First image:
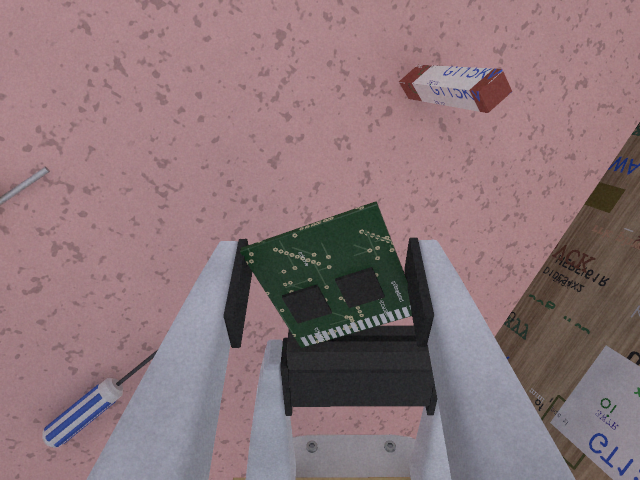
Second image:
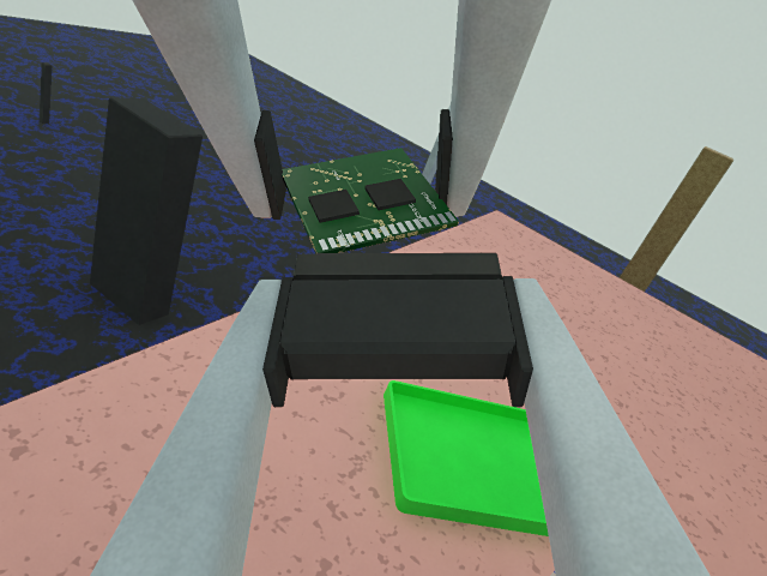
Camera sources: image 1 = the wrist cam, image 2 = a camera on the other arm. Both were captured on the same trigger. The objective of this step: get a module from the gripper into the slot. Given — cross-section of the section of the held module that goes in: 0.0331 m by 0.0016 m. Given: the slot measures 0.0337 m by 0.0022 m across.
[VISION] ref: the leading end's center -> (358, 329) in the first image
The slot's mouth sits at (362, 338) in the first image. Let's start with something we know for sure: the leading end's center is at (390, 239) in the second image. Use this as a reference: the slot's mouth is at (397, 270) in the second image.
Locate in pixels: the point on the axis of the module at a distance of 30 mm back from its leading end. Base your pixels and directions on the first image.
(315, 245)
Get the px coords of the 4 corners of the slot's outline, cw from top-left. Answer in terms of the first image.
(302, 335), (422, 335), (423, 341), (301, 341)
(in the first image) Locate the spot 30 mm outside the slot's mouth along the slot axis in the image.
(367, 254)
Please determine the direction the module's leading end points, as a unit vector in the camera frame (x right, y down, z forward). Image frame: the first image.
[0.37, 0.75, 0.55]
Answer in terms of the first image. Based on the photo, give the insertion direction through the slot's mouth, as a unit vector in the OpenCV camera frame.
[0.01, 0.80, 0.60]
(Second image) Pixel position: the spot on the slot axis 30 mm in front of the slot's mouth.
(396, 190)
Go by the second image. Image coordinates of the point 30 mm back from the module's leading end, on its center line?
(348, 171)
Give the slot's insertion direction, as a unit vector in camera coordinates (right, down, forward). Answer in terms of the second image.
[-0.01, 0.70, -0.72]
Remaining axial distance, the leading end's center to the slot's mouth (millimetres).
6.9 mm
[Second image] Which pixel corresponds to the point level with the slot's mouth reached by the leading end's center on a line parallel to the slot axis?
(390, 259)
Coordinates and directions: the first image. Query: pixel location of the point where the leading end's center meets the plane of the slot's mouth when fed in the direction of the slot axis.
(357, 346)
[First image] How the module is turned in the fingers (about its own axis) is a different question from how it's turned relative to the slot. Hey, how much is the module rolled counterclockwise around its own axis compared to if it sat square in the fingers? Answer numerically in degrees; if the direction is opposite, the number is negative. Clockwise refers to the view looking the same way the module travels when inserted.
1
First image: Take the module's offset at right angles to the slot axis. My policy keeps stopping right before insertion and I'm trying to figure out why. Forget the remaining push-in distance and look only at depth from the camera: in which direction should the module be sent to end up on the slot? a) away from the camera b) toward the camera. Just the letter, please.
a
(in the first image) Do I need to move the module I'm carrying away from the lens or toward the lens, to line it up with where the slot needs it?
I need to move it away from the lens.
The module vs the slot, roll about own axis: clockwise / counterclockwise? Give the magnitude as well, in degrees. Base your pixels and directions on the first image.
counterclockwise, 1°
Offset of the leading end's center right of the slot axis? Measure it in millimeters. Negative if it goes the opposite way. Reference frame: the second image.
-1.4
